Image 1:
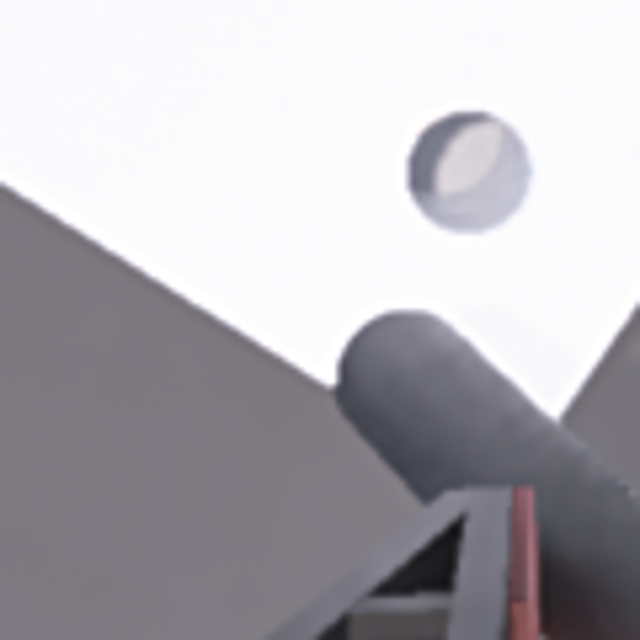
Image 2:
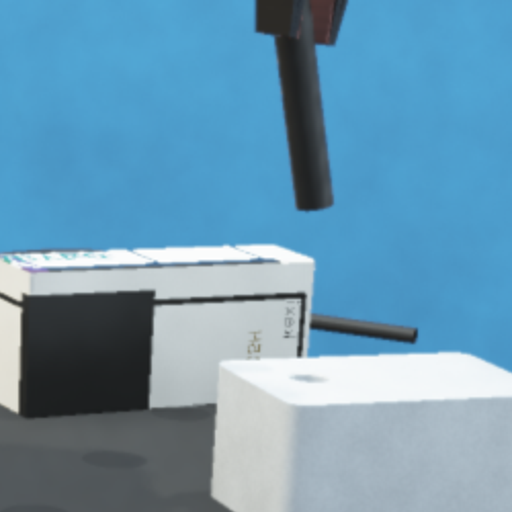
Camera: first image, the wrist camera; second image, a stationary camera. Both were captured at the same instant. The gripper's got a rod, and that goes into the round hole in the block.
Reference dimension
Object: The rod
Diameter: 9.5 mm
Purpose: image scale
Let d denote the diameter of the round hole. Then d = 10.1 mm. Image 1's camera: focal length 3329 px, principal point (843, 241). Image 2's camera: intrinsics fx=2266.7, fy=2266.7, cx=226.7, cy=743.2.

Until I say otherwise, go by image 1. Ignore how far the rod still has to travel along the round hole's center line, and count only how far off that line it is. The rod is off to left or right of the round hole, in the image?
Left
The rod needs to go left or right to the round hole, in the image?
Right
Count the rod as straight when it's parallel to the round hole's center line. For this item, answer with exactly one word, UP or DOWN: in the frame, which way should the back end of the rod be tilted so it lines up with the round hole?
UP
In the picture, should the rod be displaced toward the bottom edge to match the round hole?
No
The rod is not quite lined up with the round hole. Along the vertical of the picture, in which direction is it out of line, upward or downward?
Downward
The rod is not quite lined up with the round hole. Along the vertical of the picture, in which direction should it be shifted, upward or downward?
Upward
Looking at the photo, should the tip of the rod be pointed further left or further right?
It should be pointed further right.
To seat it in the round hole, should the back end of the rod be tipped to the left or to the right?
left
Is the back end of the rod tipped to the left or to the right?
right
